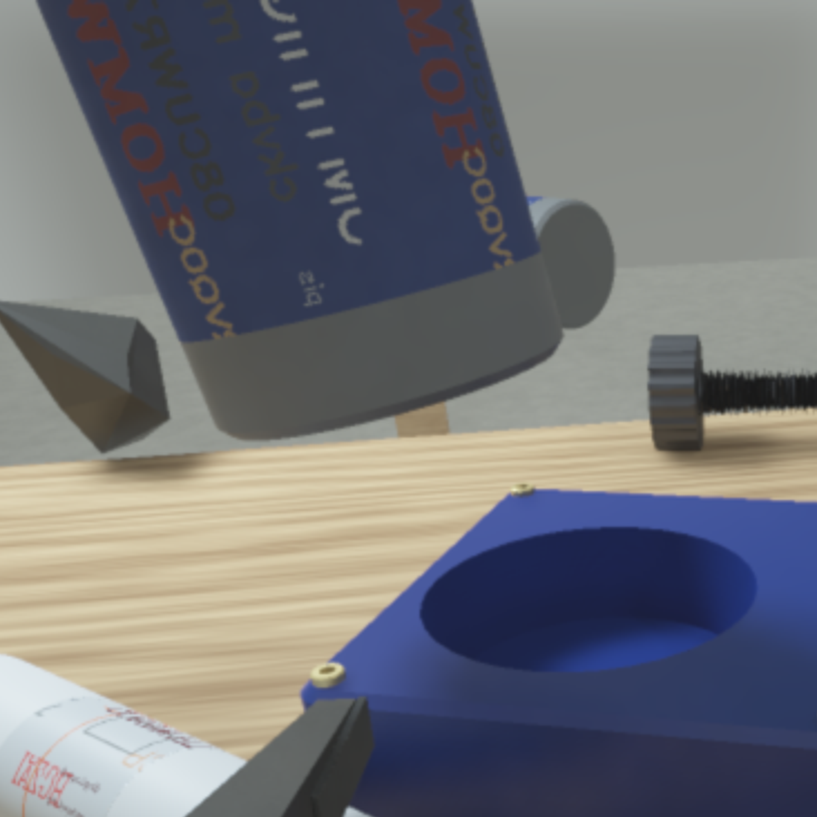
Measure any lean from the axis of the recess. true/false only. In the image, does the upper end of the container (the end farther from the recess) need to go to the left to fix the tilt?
false
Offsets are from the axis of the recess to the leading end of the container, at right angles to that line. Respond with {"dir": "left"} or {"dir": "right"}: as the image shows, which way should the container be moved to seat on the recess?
{"dir": "right"}
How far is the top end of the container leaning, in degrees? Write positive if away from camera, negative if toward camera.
+6°
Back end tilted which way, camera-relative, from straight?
Away from the camera.
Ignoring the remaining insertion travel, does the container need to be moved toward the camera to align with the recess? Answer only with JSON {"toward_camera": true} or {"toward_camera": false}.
{"toward_camera": false}
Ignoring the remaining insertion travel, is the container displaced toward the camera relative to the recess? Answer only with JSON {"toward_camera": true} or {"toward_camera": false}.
{"toward_camera": true}
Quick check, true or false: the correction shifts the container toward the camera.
False
